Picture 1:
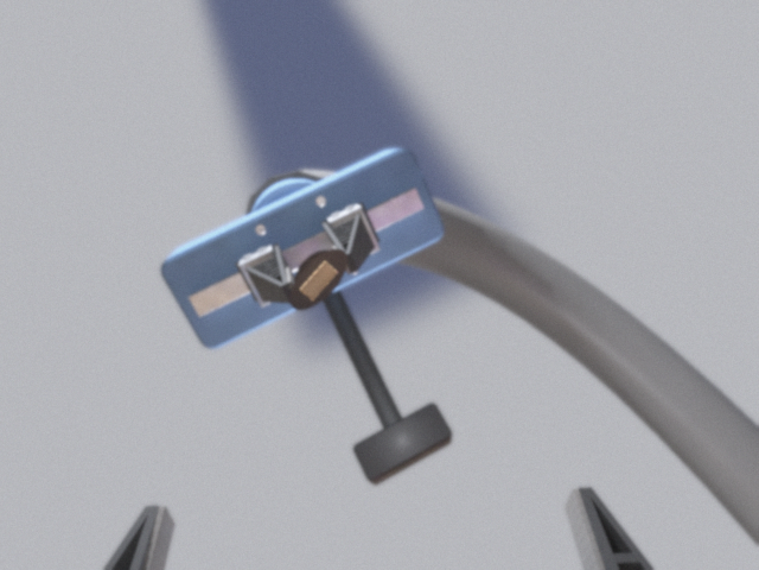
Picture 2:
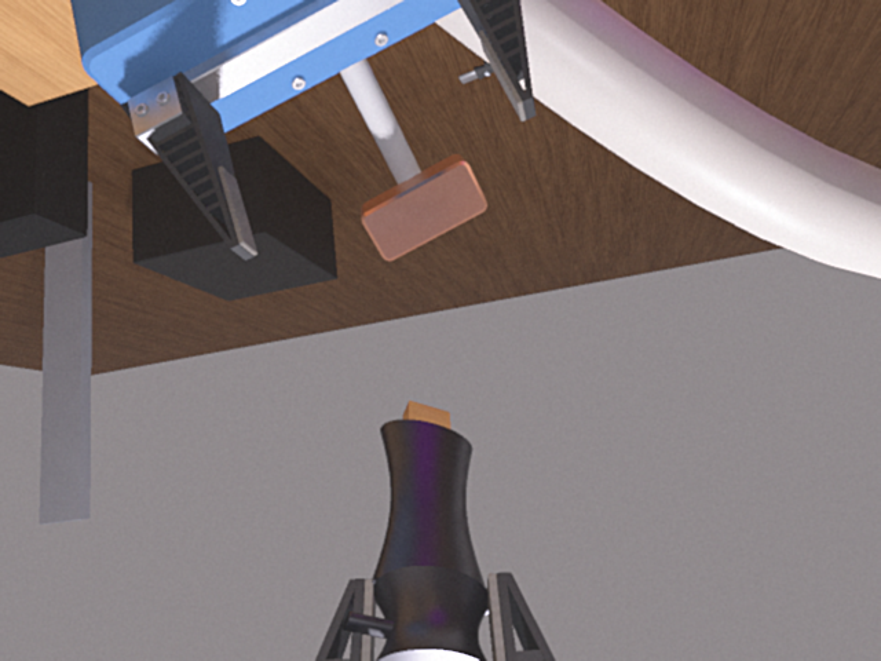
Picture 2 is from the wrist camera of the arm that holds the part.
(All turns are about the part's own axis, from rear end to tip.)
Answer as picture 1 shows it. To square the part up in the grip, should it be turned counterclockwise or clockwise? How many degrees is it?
clockwise, 22°
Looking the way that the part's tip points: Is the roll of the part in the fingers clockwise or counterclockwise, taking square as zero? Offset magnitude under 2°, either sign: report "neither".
clockwise
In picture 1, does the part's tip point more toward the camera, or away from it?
toward
